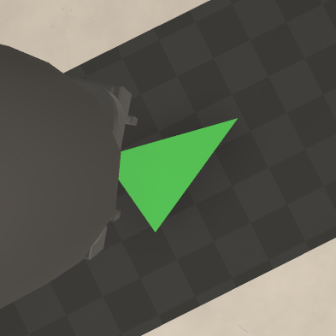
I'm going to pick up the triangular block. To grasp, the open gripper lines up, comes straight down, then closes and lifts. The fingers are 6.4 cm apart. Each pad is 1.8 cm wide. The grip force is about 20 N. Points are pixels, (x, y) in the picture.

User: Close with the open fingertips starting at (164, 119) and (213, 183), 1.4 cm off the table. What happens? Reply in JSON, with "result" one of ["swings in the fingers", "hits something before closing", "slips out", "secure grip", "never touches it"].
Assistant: {"result": "secure grip"}
